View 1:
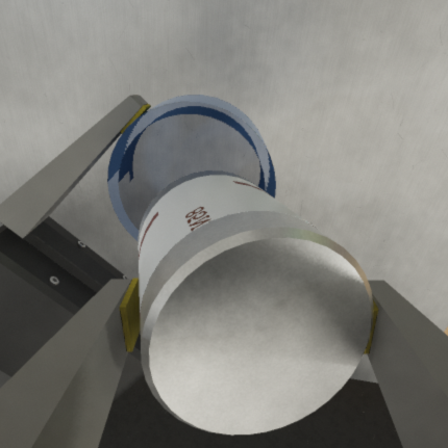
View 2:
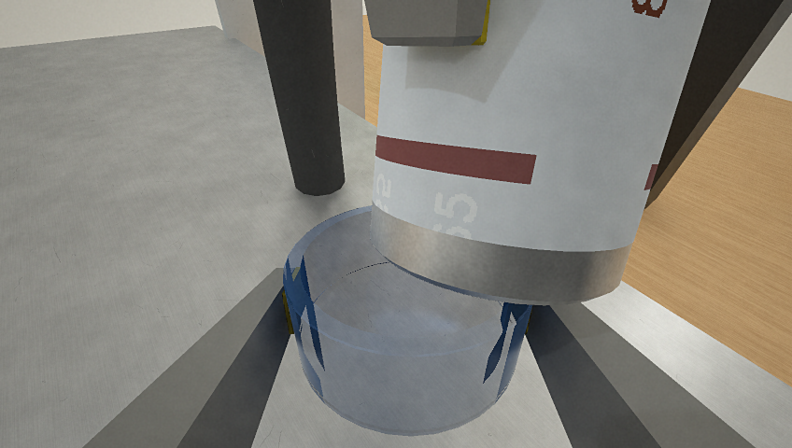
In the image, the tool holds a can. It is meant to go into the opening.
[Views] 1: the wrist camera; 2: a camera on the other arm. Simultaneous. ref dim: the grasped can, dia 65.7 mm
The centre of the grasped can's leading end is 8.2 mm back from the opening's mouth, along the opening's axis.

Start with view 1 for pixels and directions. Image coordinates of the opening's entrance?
[191, 190]
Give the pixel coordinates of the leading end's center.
[210, 239]
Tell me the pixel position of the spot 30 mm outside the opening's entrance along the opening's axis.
[185, 215]
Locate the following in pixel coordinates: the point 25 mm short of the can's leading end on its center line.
[221, 261]
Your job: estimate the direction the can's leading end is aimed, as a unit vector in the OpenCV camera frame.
[-0.22, -0.35, 0.91]
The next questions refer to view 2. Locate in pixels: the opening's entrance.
[408, 254]
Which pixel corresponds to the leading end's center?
[484, 249]
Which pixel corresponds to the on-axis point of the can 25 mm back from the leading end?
[500, 160]
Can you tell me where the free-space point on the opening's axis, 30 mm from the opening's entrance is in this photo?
[410, 165]
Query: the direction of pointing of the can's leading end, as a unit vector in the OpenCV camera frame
[-0.09, 0.95, 0.29]
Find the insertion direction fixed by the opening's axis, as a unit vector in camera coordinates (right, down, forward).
[0.00, 0.86, 0.51]
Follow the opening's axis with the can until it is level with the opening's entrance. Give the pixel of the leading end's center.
[480, 272]
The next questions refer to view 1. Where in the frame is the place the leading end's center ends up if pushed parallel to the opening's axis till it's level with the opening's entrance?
[210, 232]
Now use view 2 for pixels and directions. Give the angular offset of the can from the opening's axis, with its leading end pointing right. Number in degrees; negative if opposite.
-3
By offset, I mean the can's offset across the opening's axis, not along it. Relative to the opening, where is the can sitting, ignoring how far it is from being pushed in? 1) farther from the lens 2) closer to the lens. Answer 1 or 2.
2
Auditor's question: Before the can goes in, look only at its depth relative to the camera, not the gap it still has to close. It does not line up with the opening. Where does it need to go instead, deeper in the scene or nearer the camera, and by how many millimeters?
Deeper in the scene, 5 mm
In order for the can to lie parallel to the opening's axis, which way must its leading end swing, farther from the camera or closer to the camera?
Farther
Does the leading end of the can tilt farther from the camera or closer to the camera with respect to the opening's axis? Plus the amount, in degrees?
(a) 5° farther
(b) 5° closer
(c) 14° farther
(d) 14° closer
d
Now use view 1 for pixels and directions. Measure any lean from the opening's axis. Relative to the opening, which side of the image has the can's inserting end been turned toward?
Left
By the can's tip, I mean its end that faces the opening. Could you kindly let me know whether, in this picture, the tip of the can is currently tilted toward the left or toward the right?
The tip is tilted toward the left.
